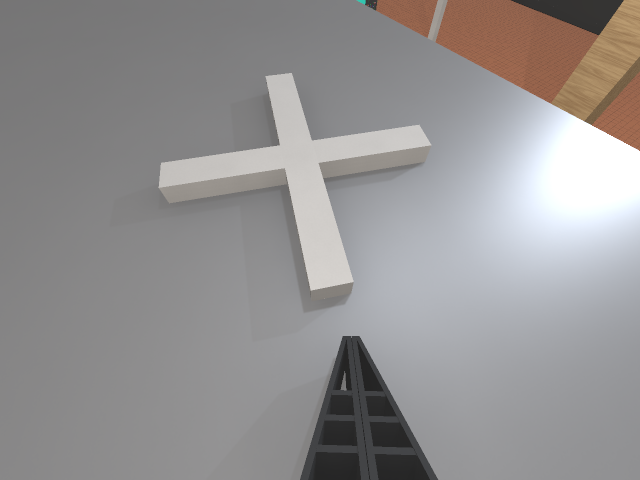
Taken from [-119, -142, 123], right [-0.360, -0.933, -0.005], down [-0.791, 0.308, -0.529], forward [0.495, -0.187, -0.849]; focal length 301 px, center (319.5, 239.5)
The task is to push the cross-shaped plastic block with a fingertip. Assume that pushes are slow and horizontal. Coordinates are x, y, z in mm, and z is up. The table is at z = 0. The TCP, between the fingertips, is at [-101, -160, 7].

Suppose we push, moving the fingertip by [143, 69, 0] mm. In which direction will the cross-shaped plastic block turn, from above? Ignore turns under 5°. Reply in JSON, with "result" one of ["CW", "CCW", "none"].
{"result": "CW"}

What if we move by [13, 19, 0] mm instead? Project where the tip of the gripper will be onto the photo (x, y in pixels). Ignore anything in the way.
[290, 335]

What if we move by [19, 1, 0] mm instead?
[329, 304]

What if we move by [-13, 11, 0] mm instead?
[336, 402]

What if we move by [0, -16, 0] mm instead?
[388, 335]

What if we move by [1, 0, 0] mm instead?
[349, 349]

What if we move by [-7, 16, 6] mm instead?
[316, 385]

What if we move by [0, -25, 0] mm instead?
[409, 326]
